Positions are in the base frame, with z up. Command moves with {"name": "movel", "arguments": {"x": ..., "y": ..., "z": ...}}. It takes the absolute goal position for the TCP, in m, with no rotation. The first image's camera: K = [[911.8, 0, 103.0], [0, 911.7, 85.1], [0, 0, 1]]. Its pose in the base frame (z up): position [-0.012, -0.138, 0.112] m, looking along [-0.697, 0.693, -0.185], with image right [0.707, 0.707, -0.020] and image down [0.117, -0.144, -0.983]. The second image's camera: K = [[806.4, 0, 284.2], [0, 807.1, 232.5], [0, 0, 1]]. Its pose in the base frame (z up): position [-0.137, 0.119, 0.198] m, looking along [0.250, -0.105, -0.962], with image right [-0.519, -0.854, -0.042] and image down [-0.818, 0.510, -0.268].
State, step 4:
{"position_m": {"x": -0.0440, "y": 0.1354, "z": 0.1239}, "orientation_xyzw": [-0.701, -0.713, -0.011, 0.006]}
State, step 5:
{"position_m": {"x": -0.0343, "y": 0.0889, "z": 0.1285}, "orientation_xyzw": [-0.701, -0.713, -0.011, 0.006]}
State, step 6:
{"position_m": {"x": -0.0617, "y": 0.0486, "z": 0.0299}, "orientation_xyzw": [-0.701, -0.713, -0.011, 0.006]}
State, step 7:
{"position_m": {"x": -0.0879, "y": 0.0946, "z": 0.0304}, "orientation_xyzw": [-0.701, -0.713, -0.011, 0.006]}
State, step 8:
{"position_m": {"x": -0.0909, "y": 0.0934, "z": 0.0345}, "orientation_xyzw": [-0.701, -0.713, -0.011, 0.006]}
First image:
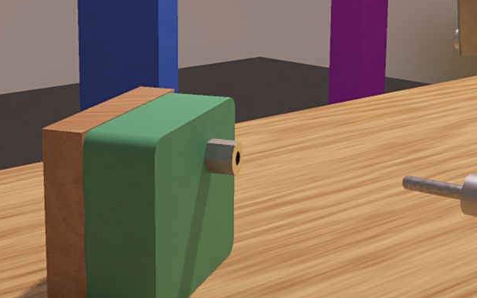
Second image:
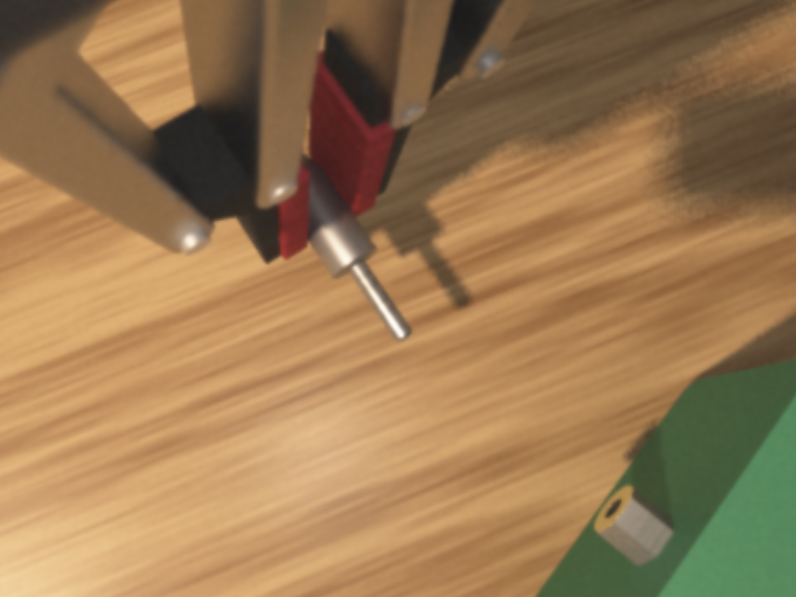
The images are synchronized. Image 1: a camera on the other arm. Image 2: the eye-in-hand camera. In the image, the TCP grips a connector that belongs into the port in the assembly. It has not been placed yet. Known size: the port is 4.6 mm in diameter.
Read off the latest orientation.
[-0.701, -0.713, -0.011, 0.006]
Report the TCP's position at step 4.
{"x": -0.0440, "y": 0.1354, "z": 0.1239}
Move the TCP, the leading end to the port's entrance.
{"name": "movel", "arguments": {"x": -0.1371, "y": 0.0786, "z": 0.0361}}
